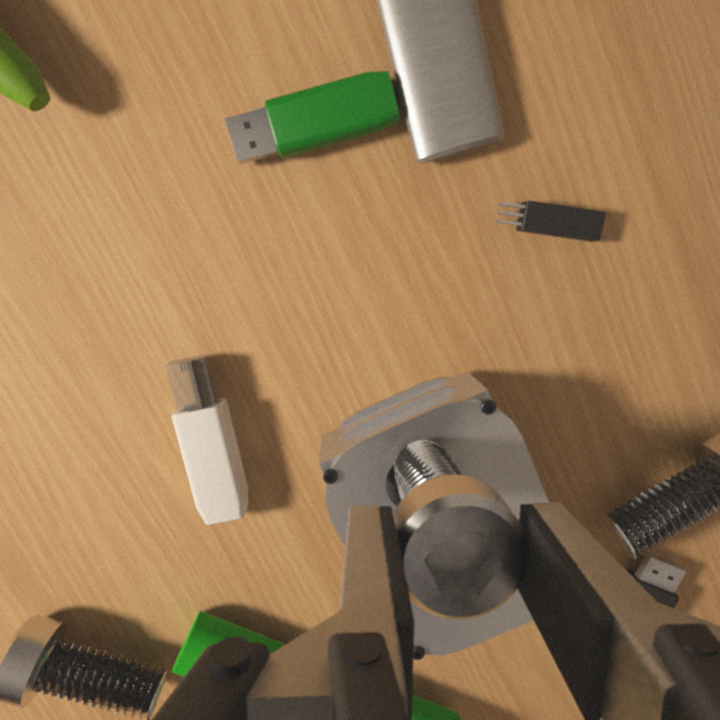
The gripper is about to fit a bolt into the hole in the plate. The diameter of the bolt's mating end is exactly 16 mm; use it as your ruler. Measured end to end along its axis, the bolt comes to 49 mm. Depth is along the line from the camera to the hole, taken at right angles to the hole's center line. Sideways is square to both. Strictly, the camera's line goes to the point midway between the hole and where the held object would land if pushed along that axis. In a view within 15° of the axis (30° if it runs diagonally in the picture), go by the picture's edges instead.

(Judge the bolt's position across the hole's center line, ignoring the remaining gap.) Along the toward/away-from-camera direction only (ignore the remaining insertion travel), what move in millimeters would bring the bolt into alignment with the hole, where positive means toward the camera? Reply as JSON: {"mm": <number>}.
{"mm": -5.4}

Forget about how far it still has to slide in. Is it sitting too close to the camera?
Yes

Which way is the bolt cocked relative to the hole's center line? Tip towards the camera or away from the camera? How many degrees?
away, 2 degrees

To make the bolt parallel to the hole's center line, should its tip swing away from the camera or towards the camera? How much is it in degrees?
towards, 2 degrees
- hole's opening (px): [416, 483]
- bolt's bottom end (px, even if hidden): [422, 466]
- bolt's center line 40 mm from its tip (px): [453, 539]
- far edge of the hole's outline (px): [426, 510]
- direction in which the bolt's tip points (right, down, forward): [-0.04, -0.16, 0.99]
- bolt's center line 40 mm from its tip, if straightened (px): [454, 546]
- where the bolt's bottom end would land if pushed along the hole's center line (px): [421, 462]
